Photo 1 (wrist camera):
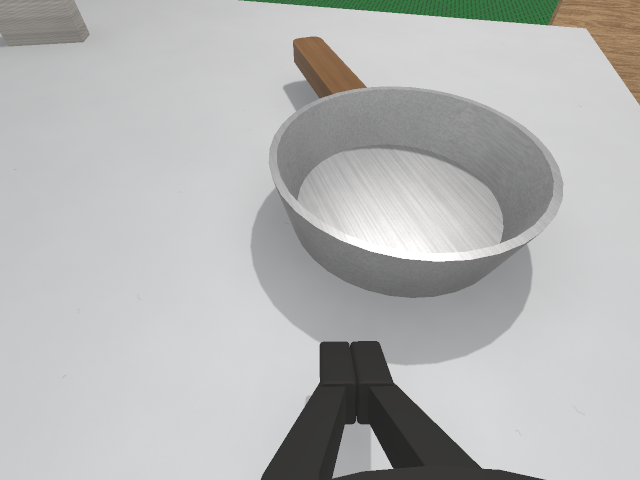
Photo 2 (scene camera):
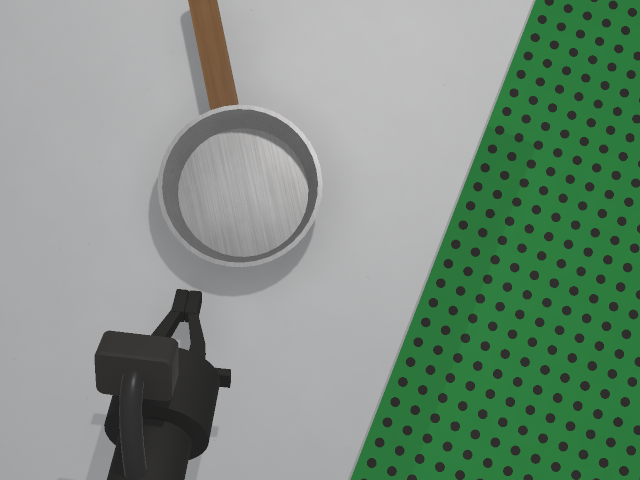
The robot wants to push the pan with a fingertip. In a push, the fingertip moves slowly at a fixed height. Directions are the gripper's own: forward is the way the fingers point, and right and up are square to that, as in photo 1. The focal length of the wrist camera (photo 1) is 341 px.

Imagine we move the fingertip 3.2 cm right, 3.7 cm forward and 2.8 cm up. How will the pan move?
It slides, and turns counterclockwise by about 10° (seen from above).
